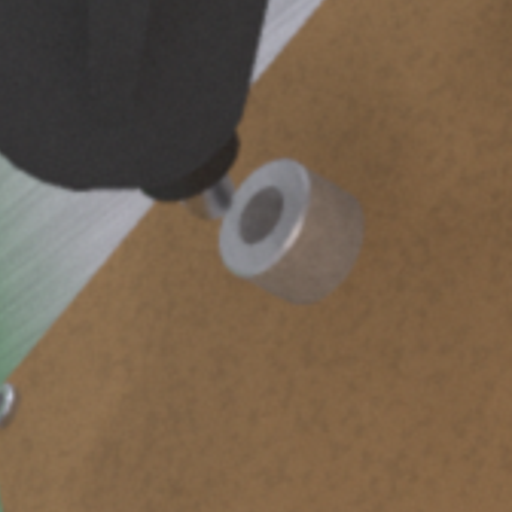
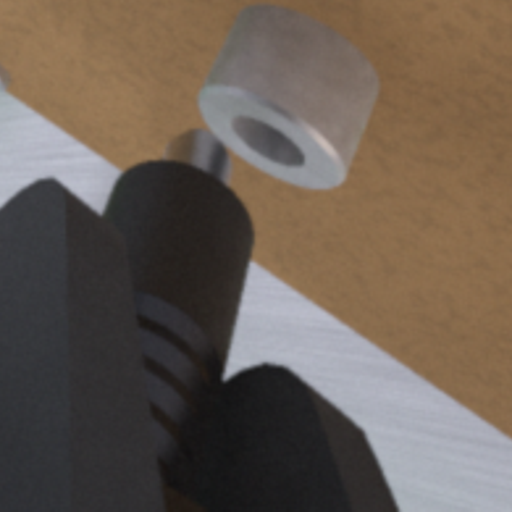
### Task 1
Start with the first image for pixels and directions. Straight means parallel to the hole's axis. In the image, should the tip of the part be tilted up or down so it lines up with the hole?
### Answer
up
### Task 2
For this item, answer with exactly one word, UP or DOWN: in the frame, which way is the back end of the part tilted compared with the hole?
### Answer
UP
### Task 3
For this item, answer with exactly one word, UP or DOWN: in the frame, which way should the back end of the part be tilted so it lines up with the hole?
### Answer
DOWN
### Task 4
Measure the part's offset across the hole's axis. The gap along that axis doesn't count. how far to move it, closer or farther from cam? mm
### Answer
closer, 4.6 mm
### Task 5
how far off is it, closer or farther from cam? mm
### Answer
farther, 4.6 mm
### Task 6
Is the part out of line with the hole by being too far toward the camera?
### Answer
No
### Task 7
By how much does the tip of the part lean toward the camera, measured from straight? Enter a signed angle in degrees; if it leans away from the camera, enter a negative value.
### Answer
-13°
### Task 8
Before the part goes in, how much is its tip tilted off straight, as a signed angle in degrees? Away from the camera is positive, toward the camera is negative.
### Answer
+13°
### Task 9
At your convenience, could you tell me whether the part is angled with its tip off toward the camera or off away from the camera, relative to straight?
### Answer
Away
